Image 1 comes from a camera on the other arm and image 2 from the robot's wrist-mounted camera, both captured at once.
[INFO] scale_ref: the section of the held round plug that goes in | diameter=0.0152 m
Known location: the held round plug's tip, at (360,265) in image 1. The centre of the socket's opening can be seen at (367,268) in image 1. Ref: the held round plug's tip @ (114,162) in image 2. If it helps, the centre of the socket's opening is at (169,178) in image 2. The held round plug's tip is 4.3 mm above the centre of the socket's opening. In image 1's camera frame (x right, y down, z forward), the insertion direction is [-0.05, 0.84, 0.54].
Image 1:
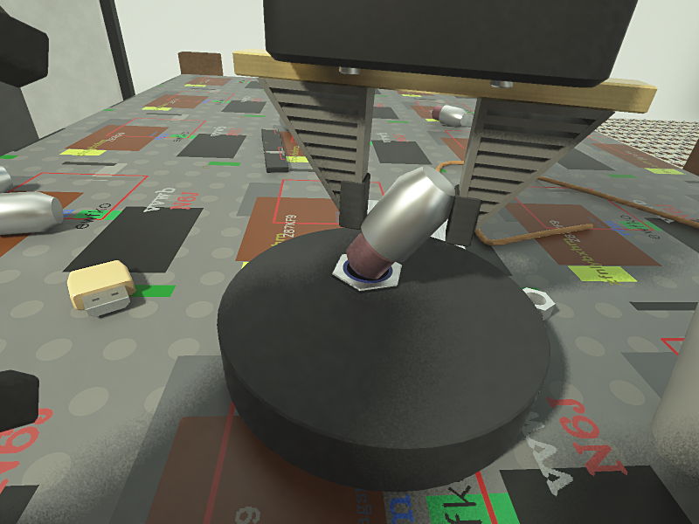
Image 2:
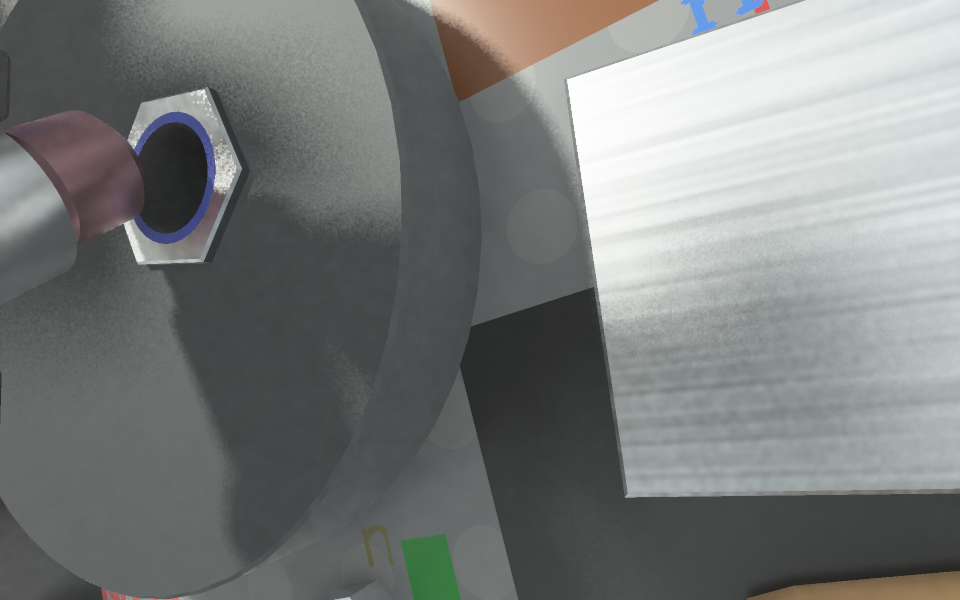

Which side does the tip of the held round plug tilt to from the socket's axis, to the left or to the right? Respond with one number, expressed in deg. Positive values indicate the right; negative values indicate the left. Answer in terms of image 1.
-31.3
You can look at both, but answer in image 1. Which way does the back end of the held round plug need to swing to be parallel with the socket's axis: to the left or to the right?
Left
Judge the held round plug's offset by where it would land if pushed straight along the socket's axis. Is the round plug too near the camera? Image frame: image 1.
Yes
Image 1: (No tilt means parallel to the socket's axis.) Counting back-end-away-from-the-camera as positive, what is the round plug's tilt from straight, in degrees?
-5.9 degrees
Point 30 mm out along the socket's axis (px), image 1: (375,191)
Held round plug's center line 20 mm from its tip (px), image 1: (396,227)
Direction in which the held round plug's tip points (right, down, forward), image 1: [-0.55, 0.62, 0.55]
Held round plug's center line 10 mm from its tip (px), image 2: (44,188)
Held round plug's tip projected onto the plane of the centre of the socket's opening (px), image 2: (144,169)
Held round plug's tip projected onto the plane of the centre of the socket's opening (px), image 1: (359,275)
